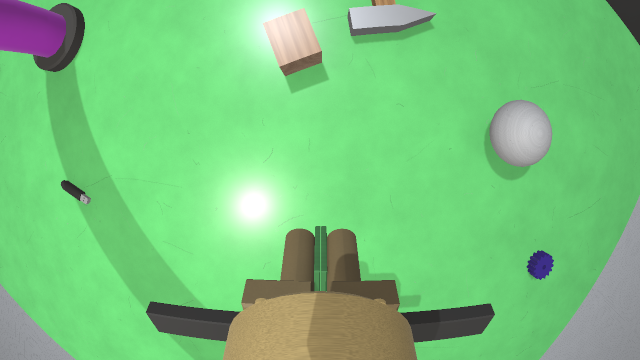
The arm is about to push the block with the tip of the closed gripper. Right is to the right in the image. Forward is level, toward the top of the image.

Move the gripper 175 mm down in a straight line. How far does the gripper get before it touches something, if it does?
About 169 mm
